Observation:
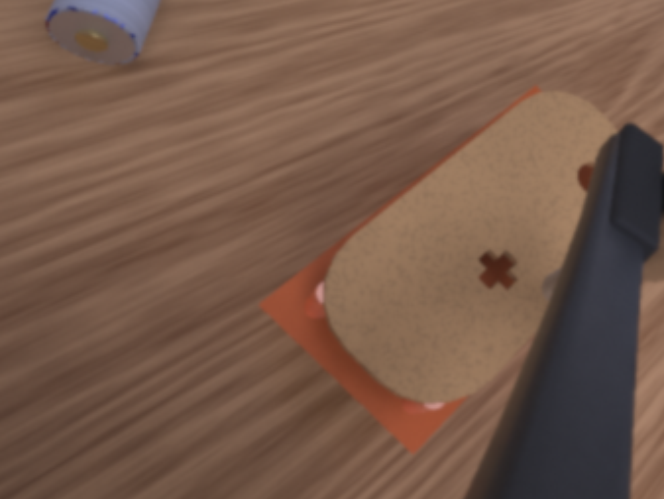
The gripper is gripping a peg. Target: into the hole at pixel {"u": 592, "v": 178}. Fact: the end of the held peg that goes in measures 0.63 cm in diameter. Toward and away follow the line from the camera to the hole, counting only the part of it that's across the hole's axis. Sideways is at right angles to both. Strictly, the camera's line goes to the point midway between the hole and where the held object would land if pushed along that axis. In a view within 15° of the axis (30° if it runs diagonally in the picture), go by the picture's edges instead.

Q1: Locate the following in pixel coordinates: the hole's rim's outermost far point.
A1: x=605, y=171
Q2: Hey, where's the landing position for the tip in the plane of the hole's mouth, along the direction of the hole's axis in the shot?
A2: x=537, y=296
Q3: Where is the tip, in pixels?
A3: x=556, y=288
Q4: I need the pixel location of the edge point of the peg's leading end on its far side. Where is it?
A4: x=569, y=280
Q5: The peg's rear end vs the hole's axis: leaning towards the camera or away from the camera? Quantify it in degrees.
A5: Unclear from this view: somewhere between 28° towards and 3° away. I'd look again from closer, or from another side.
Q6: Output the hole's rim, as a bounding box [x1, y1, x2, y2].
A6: [577, 162, 608, 194]
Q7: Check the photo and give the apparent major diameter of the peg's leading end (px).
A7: 31
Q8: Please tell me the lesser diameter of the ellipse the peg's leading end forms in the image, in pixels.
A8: 30
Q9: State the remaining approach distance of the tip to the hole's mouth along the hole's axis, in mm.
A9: 9 mm
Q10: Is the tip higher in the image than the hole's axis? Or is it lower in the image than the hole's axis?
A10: Lower
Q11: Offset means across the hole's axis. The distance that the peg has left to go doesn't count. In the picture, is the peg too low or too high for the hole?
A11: It's too low in the picture.
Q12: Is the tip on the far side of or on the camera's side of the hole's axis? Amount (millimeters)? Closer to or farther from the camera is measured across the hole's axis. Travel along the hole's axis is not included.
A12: 27 mm to the camera's side
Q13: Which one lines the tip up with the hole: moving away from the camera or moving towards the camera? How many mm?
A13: 27 mm away
